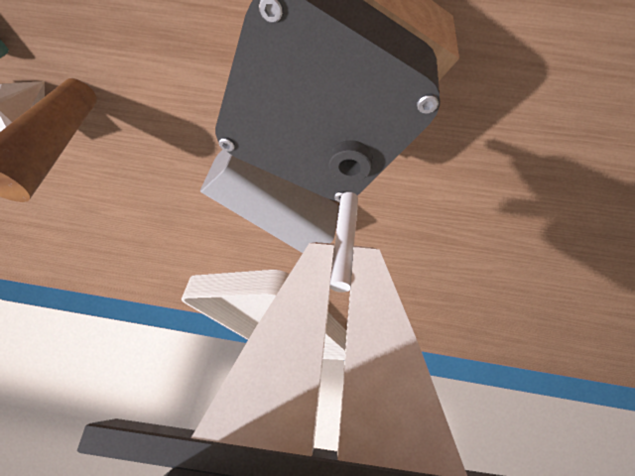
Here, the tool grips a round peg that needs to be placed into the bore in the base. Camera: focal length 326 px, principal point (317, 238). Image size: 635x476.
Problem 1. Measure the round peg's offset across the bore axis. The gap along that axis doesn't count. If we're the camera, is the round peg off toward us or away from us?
away from us
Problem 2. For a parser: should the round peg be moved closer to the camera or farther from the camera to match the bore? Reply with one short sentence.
It should be moved closer to the camera.
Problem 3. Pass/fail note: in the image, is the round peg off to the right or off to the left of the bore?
Off to the right
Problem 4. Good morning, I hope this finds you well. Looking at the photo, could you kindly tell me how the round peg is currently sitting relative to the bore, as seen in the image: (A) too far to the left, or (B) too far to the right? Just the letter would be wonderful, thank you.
B
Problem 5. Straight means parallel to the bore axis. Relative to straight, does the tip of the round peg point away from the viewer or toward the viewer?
away
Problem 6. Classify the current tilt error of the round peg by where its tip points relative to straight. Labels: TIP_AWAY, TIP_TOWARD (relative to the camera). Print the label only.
TIP_AWAY
